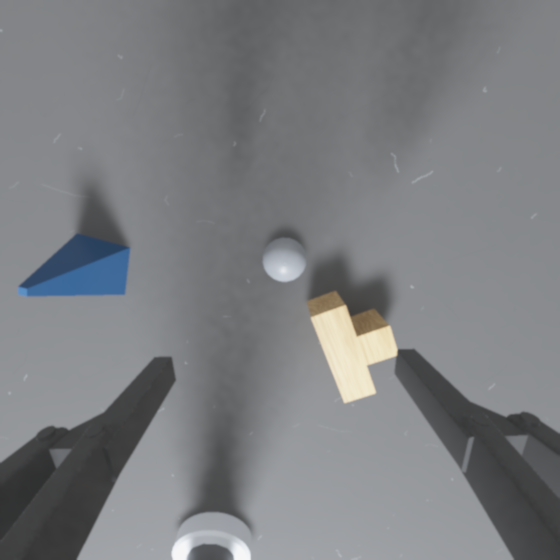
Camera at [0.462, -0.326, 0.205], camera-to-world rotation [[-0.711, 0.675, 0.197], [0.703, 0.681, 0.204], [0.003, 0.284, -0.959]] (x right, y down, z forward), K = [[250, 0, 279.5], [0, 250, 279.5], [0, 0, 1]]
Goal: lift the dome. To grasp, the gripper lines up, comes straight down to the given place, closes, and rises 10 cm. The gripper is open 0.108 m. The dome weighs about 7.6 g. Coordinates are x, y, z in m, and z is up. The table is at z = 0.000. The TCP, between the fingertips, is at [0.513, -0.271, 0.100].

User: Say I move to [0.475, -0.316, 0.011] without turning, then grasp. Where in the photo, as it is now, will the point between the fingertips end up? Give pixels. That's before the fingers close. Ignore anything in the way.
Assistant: [276, 227]

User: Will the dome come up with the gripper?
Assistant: No

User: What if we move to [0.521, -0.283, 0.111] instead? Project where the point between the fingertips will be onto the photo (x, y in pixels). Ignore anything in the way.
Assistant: [253, 376]
